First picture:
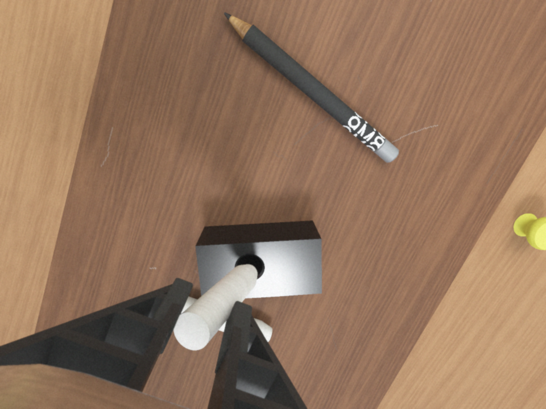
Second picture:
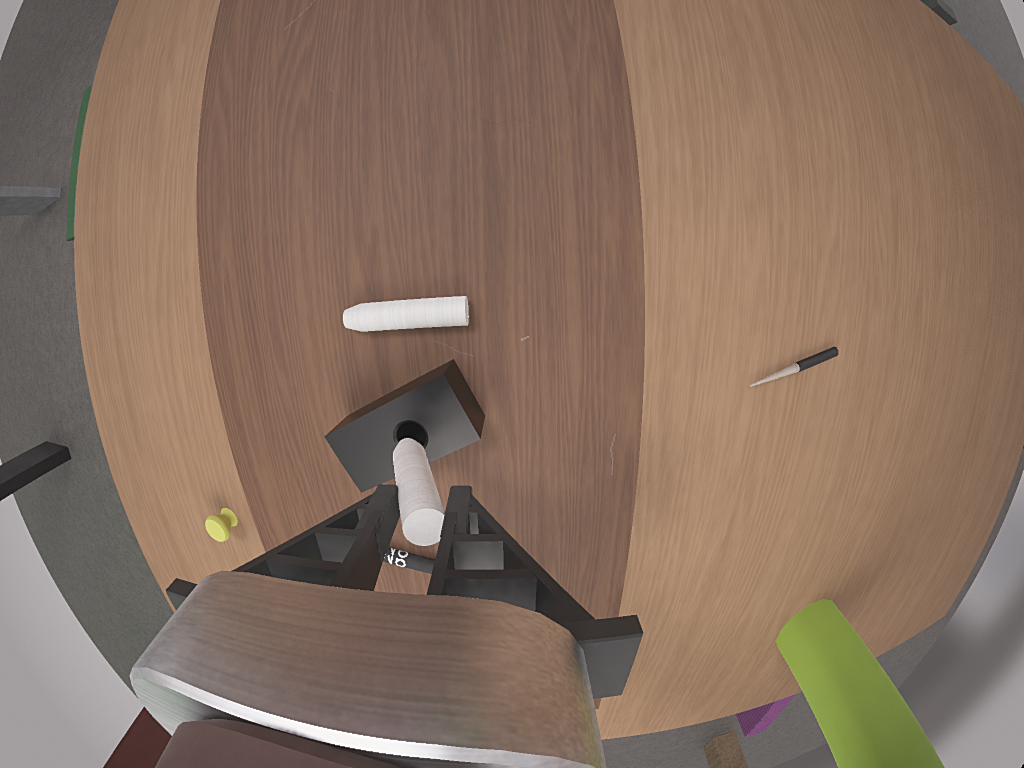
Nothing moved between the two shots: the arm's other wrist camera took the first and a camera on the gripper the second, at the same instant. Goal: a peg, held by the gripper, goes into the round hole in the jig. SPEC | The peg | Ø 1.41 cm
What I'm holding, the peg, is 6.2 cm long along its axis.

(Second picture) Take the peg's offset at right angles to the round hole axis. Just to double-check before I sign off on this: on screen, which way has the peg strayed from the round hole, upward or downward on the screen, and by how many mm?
Downward, 1 mm

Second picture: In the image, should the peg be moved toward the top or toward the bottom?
Top

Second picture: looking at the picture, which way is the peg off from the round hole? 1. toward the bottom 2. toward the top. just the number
1

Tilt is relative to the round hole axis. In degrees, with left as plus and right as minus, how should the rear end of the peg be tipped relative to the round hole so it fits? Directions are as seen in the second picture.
+19°

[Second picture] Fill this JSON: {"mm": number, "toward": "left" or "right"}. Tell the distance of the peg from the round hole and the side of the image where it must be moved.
{"mm": 1, "toward": "left"}

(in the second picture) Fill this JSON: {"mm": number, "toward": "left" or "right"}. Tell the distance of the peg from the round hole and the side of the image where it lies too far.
{"mm": 1, "toward": "right"}
